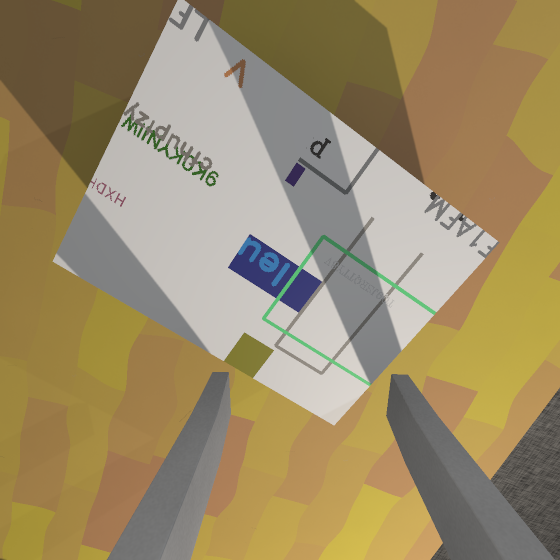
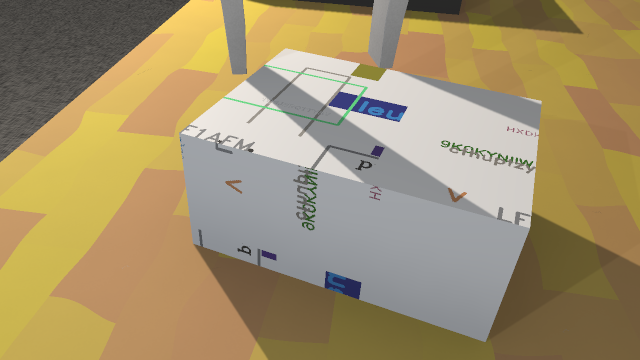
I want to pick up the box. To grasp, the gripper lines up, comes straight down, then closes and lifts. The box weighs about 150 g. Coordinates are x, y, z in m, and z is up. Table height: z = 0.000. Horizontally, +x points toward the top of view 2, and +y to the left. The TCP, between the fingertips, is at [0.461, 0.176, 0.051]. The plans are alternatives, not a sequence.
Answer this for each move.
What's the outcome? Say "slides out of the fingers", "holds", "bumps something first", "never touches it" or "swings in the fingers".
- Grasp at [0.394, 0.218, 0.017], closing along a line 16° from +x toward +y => slides out of the fingers
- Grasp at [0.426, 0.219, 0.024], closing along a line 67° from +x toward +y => bumps something first
